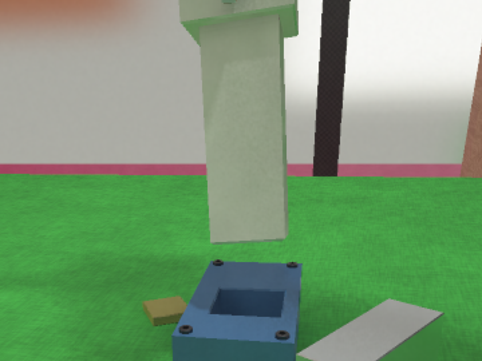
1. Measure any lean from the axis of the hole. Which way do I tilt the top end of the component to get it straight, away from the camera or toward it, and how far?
Toward the camera, 13.4 degrees
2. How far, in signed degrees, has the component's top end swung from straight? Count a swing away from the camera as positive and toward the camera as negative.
+13.4°
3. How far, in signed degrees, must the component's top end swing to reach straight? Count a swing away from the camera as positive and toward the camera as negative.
-13.4°
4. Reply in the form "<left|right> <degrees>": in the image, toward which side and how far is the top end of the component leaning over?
left 2.9
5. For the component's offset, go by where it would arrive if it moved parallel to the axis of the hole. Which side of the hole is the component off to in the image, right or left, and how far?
Right, 1.0 mm
